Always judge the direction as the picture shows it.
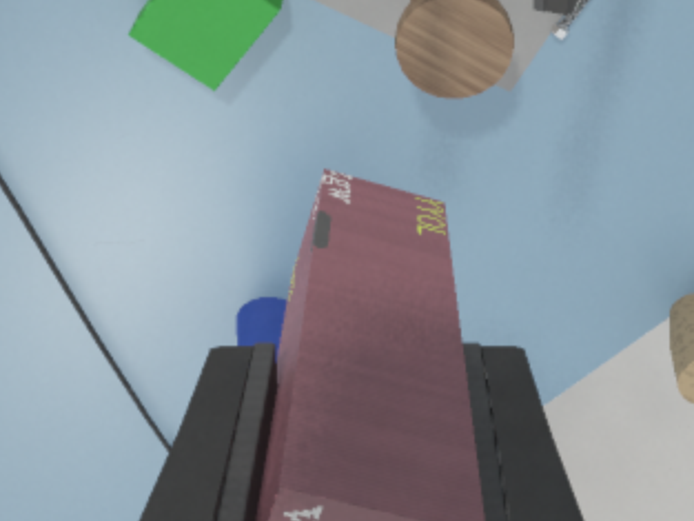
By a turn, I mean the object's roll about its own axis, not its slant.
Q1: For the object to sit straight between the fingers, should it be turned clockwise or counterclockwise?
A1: Counterclockwise
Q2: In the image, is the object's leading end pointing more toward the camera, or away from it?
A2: Away
